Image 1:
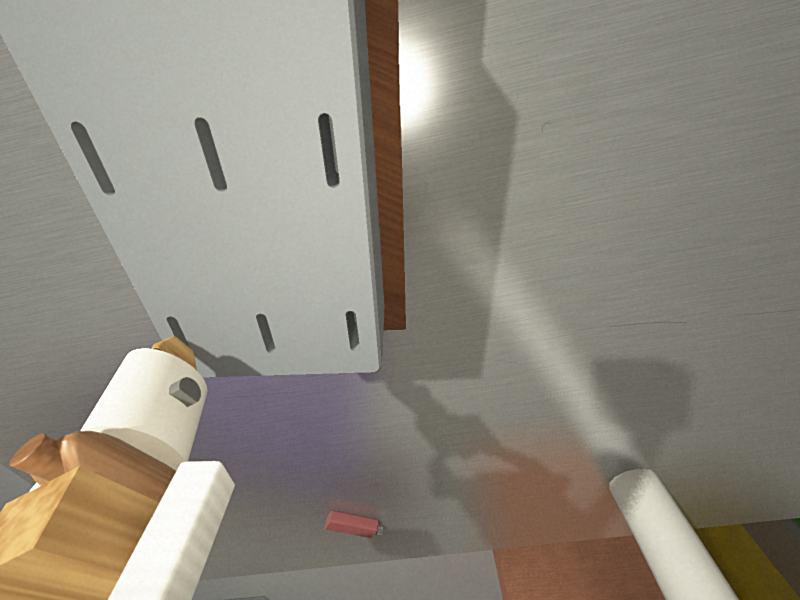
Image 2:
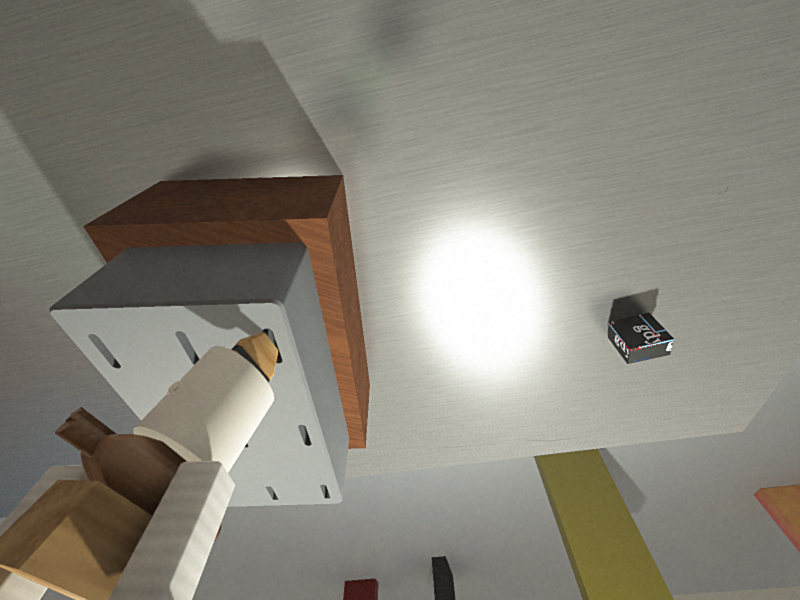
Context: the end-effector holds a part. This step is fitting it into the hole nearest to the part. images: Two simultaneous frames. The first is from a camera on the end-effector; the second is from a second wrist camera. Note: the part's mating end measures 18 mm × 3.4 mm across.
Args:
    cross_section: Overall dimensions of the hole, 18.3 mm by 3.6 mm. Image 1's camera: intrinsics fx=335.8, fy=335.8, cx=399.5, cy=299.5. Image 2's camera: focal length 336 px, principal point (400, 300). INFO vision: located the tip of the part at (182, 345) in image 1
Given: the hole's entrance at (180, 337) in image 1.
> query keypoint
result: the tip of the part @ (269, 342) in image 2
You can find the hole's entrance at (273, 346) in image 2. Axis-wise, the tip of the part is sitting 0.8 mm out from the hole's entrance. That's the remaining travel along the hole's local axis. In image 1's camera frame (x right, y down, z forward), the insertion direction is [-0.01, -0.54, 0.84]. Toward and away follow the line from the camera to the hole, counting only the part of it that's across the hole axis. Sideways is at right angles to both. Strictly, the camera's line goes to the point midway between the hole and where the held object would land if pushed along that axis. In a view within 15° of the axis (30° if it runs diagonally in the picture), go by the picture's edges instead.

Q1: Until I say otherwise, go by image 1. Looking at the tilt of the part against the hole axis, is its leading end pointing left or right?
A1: Left

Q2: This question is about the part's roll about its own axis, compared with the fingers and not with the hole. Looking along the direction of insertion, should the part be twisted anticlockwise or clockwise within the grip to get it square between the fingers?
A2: clockwise

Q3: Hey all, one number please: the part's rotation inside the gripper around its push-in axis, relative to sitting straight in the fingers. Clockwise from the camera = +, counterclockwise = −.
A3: -21.5°

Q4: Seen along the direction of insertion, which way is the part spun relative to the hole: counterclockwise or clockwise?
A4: It's spun counterclockwise.

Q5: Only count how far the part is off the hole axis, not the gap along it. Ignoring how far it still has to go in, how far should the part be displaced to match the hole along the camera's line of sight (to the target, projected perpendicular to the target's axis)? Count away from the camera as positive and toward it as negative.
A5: -2.0 mm

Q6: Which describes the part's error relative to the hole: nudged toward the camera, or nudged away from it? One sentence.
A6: It's nudged away from the camera.
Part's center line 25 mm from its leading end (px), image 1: (160, 398)
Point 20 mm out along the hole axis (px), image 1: (145, 378)
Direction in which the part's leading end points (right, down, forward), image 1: [-0.25, -0.53, 0.81]
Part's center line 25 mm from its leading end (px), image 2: (226, 397)
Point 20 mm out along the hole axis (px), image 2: (255, 391)
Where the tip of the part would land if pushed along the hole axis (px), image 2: (270, 340)
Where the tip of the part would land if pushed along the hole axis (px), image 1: (183, 343)

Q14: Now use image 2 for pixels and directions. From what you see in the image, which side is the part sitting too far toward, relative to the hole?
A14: The left
